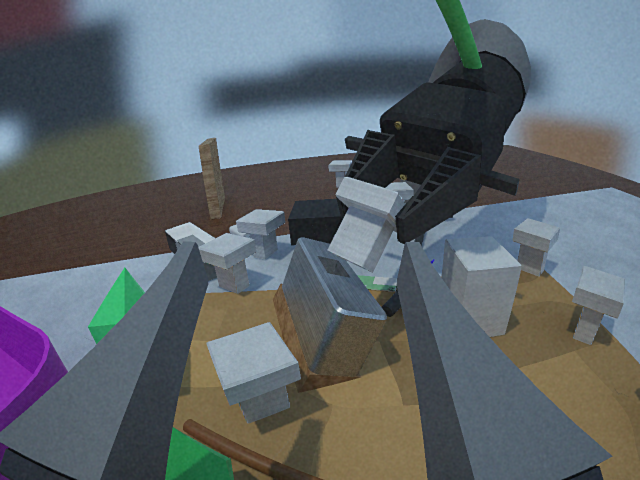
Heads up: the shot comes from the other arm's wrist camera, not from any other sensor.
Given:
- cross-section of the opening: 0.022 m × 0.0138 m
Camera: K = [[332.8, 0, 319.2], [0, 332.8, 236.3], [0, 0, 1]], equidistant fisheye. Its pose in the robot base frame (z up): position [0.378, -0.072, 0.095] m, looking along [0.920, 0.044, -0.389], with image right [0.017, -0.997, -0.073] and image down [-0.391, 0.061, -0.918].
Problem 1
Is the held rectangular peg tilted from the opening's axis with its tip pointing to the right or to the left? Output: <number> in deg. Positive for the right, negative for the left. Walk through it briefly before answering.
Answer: Tip at (350, 261)
30 mm back along its center line: (376, 207)
If it were straight, that would be at (372, 204)
The difference has a component of 5.6 px to the right
At about 2.07 px/mm, that's 5.6 / 2.07 = 2.7 mm
Its tail end leans asin(2.7 / 30) = 5° that way, so its tip points to the left
Answer: -5

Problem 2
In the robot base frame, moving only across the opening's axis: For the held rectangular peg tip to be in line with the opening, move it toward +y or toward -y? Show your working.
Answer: Move to the right ≈ -7.1 mm, along [-0.21, -0.91, -0.37]
Move away from the viewer ≈ 18.5 mm, along [0.97, -0.15, -0.18]
y: -7.1 × -0.91 + 18.5 × -0.15 = 3.7 mm
Answer: +y

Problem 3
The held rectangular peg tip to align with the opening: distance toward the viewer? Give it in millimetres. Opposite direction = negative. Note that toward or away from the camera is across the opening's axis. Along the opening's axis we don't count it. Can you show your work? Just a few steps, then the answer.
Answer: Tip at (350, 261), opening at (333, 266)
Gap along the axis ≈ 12.1 mm
Pushed straight in, it lands at (341, 282)
Its miss has a component of 12.4 px toward the viewer
Scale that way ≈ 0.67 px/mm
Offset = 12.4 / 0.67 = 18.5 mm
Answer: -18.5

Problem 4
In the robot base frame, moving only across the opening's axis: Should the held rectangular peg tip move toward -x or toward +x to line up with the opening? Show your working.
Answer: Move to the right ≈ -7.1 mm, along [-0.21, -0.91, -0.37]
Move away from the viewer ≈ 18.5 mm, along [0.97, -0.15, -0.18]
x: -7.1 × -0.21 + 18.5 × 0.97 = 19.4 mm
Answer: +x

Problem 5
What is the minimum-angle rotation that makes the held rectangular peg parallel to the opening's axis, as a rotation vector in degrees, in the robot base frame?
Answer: [-9, -17, -6]

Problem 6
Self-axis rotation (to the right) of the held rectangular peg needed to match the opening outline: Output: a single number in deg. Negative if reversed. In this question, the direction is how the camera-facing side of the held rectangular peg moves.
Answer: -32

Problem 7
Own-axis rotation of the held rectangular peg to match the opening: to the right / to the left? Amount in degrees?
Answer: 32 degrees left

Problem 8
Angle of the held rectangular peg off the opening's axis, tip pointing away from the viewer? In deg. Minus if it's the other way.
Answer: -20

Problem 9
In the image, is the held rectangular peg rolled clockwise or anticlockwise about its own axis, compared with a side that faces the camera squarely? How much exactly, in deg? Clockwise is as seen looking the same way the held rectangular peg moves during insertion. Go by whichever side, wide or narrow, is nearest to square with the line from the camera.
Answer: 30 degrees clockwise

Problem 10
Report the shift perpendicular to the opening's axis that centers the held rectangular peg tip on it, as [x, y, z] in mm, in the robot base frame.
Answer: [19.5, 3.6, -0.8]

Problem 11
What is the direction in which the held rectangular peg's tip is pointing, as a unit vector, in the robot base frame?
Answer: [-0.41, 0.50, -0.76]

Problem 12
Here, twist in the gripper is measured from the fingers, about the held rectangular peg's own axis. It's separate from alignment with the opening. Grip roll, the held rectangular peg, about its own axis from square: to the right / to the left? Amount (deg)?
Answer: 0 degrees
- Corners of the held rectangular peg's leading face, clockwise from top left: (326, 249), (362, 266), (373, 273), (339, 257)
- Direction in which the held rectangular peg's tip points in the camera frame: [-0.45, 0.89, -0.06]
